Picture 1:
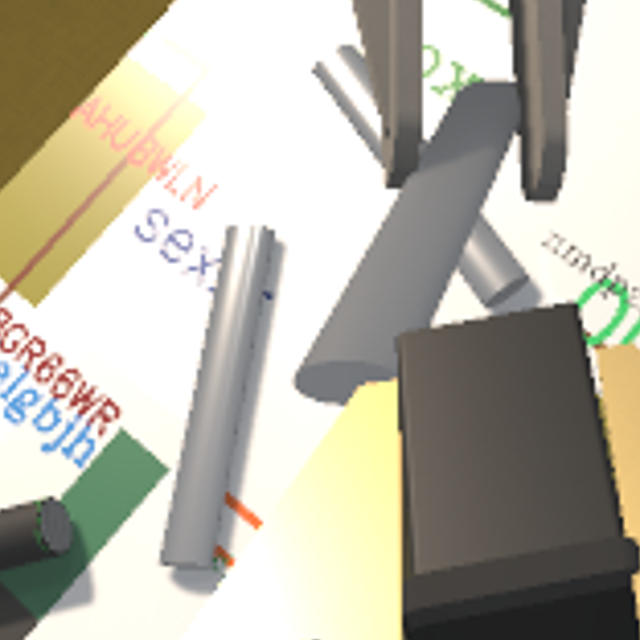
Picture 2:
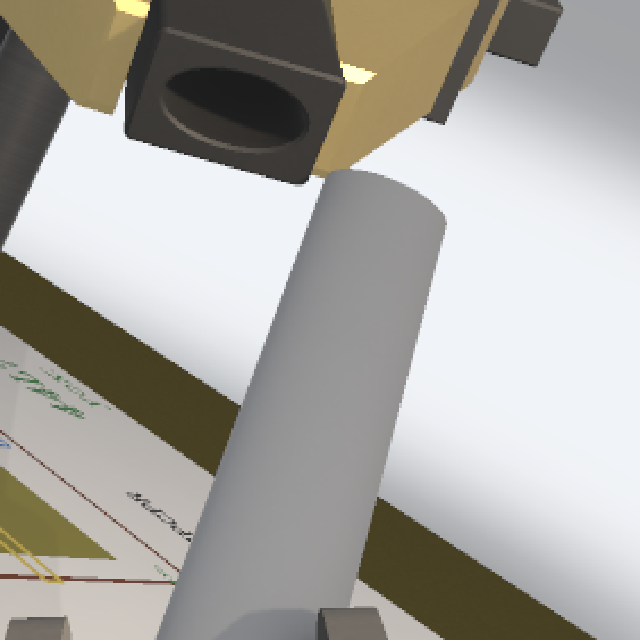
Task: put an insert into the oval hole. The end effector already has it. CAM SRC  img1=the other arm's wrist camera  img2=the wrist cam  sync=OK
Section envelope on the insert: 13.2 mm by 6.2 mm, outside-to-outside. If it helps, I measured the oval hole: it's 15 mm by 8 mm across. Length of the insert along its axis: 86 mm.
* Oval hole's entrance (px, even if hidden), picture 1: (495, 355)
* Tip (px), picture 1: (347, 383)
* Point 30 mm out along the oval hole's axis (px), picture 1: (472, 186)
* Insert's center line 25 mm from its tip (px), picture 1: (402, 275)
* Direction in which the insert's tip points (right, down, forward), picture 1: [-0.10, 0.54, -0.83]
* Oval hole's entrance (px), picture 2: (234, 110)
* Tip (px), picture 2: (385, 202)
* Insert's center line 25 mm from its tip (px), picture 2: (332, 372)
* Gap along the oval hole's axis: 3 mm
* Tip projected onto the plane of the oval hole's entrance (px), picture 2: (381, 186)
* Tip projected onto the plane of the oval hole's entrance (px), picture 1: (348, 405)
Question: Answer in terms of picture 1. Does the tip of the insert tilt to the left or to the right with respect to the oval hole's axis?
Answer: Left
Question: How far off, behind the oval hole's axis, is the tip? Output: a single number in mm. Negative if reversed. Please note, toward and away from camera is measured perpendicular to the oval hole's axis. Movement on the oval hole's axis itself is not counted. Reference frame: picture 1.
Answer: 6
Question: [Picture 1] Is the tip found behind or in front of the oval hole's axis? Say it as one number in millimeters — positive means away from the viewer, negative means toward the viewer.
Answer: 6
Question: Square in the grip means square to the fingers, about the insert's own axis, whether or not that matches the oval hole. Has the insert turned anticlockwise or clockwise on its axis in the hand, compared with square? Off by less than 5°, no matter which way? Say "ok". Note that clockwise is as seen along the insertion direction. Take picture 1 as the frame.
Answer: Clockwise
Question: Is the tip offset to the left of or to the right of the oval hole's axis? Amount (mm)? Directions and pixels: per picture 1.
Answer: Left, 17 mm
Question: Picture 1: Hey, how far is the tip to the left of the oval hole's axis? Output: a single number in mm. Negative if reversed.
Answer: 17
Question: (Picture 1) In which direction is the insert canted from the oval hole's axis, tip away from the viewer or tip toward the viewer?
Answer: Toward
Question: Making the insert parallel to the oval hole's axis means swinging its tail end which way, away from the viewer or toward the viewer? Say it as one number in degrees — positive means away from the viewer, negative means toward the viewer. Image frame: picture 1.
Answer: -13
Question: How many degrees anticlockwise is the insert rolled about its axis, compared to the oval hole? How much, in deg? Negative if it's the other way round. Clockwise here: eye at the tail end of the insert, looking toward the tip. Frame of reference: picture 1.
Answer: 0
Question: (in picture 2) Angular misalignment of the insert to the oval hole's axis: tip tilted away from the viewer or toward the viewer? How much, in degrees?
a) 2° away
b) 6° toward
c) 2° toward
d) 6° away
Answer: b
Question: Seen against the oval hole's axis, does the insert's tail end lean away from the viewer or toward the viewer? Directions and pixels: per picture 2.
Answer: Away
